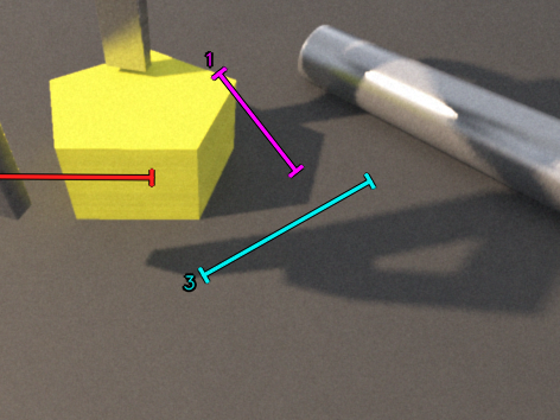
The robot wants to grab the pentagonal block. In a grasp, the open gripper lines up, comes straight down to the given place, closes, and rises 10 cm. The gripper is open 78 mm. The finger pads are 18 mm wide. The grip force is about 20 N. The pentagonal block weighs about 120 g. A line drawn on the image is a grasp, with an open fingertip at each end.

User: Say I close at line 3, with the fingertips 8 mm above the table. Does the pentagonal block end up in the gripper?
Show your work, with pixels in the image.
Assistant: Open fingertips: (203, 275) and (369, 181)
Way in: clear.
Between the pads: nothing. They close 18 mm to the side of it.
Answer: No
